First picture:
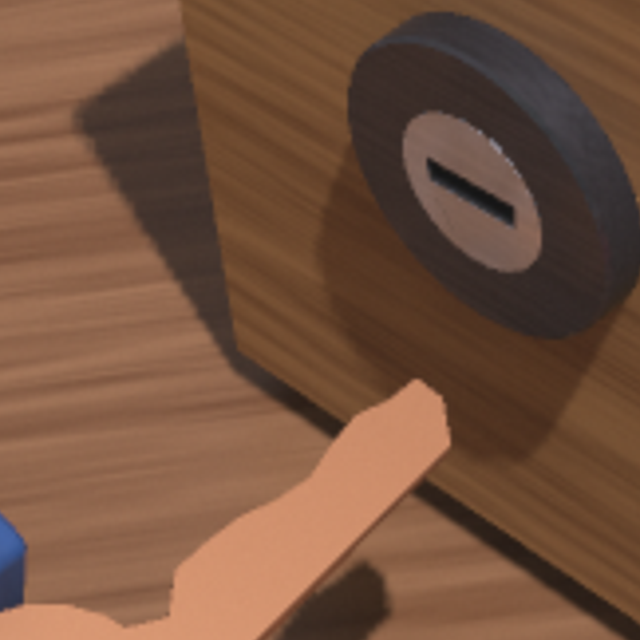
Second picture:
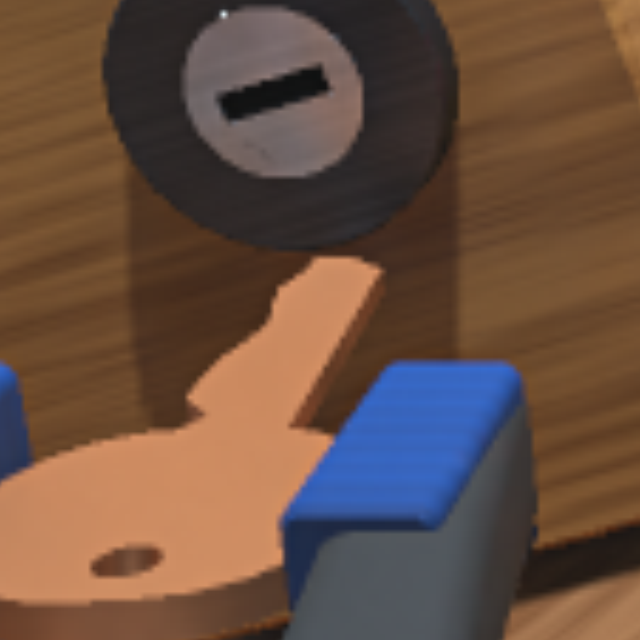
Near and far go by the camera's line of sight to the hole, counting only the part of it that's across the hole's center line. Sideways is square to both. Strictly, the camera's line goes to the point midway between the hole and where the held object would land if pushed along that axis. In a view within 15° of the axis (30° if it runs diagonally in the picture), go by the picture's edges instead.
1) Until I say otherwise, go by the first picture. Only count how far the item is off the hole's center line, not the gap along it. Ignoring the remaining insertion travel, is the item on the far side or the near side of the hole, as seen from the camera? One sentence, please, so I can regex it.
It is on the far side.
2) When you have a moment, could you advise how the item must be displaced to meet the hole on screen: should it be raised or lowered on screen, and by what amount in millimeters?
Raised, 10.5 mm
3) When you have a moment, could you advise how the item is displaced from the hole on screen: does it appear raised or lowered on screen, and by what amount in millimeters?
Lowered, 10.5 mm
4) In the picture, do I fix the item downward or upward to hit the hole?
Fix it upward in the picture.
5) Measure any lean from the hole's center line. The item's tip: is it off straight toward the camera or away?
Away, by 4°.
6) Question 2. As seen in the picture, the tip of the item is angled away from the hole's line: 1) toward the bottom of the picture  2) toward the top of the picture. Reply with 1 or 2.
2
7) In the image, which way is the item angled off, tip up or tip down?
Tip up
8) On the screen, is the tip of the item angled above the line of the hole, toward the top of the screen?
Yes
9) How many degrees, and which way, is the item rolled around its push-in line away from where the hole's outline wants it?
17° clockwise.
